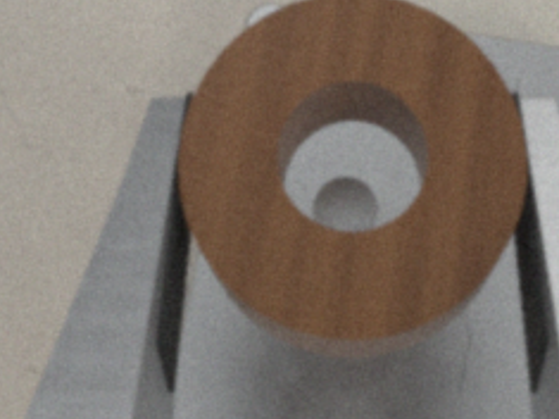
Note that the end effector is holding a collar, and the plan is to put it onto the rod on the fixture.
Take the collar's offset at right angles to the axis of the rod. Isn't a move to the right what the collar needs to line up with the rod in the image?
No
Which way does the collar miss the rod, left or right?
right
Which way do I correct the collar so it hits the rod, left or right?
left
